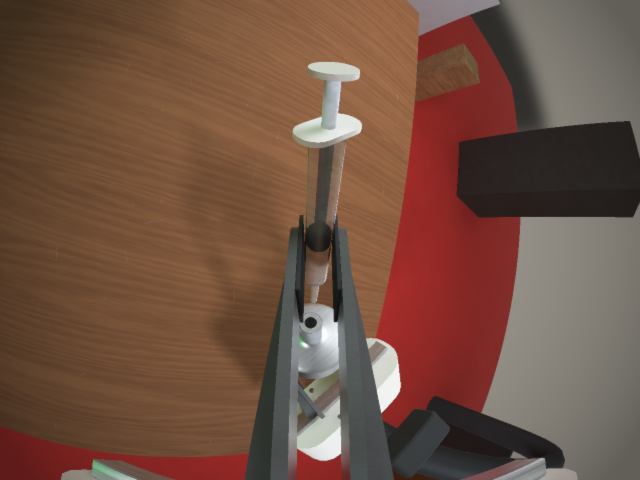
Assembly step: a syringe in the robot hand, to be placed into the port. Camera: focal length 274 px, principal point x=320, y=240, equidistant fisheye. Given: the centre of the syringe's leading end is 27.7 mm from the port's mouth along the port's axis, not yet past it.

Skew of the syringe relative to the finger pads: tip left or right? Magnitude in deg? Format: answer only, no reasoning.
left, 3 degrees
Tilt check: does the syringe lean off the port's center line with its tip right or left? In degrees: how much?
left, 3 degrees
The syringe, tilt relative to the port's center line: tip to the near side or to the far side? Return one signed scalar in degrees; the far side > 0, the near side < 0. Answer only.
+2
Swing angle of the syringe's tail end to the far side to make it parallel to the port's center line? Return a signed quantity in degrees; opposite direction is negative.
+2
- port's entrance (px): x=310, y=322
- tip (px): x=313, y=299
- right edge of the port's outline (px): x=316, y=322
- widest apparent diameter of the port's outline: 13 px
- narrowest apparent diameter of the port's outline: 11 px
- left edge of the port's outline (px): x=304, y=323
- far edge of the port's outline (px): x=310, y=317
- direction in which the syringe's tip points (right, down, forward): [-0.06, 0.64, 0.77]
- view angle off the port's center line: 24 degrees
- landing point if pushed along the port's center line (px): x=314, y=322
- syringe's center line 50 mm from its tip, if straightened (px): x=310, y=229
